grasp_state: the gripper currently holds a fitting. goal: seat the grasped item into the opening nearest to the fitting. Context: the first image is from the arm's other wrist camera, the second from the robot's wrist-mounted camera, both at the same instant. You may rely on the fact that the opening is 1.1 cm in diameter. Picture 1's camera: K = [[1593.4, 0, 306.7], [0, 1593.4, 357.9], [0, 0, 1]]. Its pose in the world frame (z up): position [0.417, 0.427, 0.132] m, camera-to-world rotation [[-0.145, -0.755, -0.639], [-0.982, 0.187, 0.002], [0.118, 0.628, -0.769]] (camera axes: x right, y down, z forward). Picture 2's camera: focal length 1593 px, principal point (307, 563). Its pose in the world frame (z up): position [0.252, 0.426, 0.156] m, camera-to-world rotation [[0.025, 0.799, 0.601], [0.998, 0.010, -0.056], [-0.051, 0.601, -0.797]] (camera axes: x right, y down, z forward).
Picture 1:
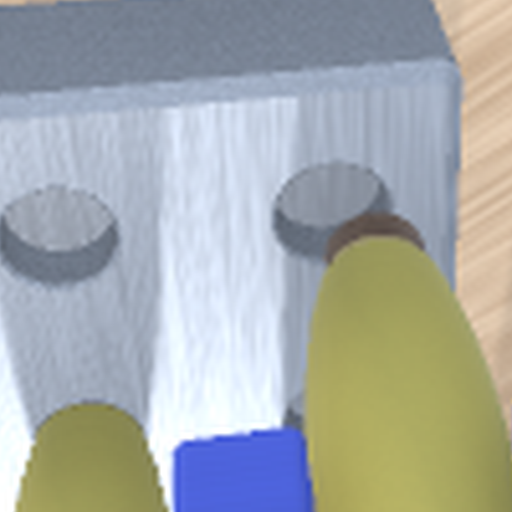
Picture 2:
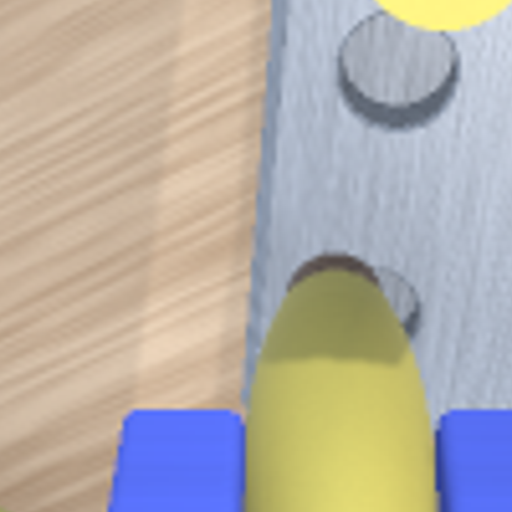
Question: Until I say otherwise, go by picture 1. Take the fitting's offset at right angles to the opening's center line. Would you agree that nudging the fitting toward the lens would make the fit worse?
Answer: No
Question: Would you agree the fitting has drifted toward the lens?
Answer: No
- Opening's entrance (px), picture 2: (366, 316)
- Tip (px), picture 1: (374, 252)
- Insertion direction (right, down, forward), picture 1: [-0.12, -0.63, 0.77]
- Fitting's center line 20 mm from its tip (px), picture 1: (397, 388)
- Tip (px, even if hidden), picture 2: (334, 294)
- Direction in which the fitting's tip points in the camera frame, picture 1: [-0.07, -0.63, 0.77]
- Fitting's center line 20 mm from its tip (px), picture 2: (337, 397)
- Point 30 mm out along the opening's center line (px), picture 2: (358, 477)
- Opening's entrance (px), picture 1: (333, 215)
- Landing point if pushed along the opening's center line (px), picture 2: (334, 284)
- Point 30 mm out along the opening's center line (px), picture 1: (382, 424)
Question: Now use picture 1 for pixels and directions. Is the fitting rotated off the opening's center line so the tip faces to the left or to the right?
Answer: Right
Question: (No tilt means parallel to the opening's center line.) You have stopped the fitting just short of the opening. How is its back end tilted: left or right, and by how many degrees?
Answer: Left, 3°
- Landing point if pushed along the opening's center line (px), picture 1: (370, 240)
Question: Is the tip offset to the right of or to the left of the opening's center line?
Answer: Right
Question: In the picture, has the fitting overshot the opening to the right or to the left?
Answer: It has overshot to the right.
